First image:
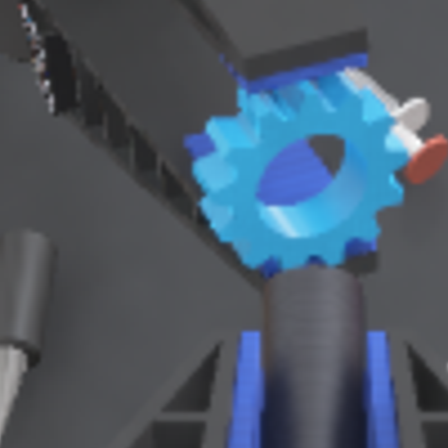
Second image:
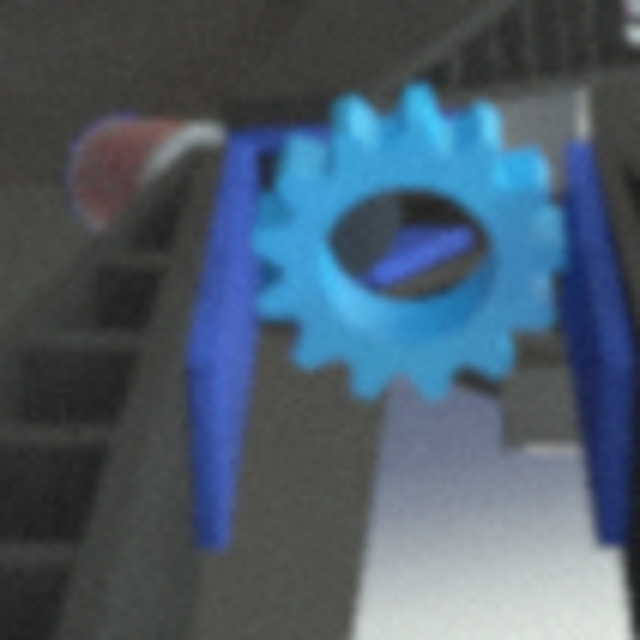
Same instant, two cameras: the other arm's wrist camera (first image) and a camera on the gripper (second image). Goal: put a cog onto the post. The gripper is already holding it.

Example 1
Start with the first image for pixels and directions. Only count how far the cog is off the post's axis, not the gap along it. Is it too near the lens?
Yes
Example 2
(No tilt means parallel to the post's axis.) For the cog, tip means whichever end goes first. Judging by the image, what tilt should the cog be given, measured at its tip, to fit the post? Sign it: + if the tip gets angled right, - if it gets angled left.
-21°
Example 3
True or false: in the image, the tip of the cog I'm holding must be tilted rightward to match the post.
False
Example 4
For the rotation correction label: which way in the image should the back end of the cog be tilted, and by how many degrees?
Right, 21°
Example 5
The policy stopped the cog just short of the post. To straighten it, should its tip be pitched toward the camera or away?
Its tip should be pitched away from the camera.
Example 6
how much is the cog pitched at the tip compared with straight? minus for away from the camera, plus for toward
+21°
